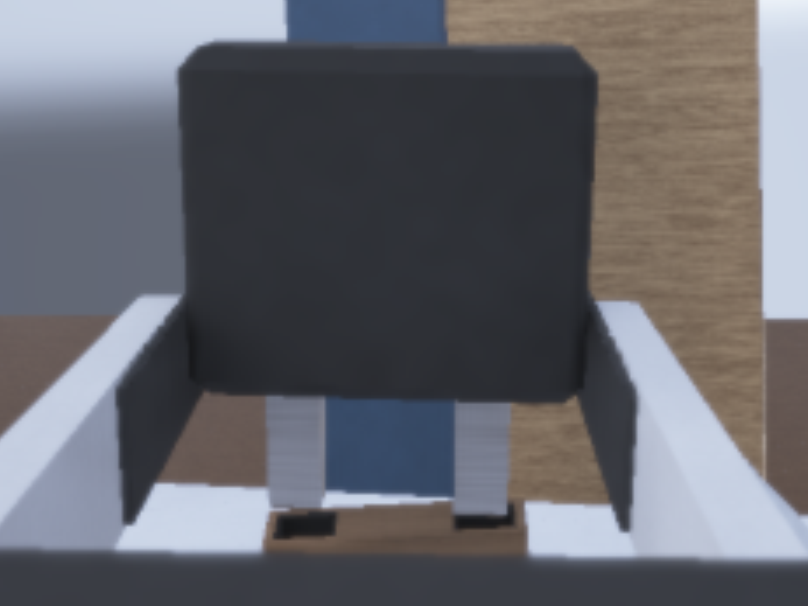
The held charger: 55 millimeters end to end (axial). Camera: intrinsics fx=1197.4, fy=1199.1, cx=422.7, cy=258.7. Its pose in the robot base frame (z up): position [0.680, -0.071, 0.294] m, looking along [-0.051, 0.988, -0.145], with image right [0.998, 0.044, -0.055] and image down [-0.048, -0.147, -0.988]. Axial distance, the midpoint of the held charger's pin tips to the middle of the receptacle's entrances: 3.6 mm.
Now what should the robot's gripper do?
Swing the held charger's tail end 5° left and 8° towards the camera, pivoting on its tip. Roll it 3° counterclockwise, as seen from its tail end. Shift the held charger 0.6 mm right and 2.3 mm away from the camera. Then guide it straight in.
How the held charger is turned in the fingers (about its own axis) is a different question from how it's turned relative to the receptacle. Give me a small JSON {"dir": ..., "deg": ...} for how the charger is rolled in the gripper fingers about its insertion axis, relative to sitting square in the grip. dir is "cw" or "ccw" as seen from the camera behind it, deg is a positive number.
{"dir": "cw", "deg": 3}
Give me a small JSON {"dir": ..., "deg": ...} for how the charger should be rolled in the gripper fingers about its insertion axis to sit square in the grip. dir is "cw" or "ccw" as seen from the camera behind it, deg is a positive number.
{"dir": "ccw", "deg": 3}
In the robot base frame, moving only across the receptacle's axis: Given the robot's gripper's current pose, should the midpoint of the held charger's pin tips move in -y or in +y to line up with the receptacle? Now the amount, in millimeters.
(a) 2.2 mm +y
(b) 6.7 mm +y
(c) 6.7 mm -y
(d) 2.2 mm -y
a
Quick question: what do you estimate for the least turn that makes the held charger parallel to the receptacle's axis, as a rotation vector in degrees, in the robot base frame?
[8, -4, -1]
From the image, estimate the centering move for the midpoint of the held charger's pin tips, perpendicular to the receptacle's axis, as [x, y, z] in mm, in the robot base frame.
[0.4, 2.2, 0.6]
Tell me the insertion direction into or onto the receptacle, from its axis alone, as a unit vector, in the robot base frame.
[0.00, 0.25, -0.97]
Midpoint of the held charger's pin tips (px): (388, 506)
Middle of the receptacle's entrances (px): (394, 520)
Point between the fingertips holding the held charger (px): (390, 340)
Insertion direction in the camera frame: [0.06, 0.92, 0.38]
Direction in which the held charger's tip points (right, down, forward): [-0.01, 0.97, 0.25]
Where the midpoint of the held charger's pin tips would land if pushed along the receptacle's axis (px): (390, 531)
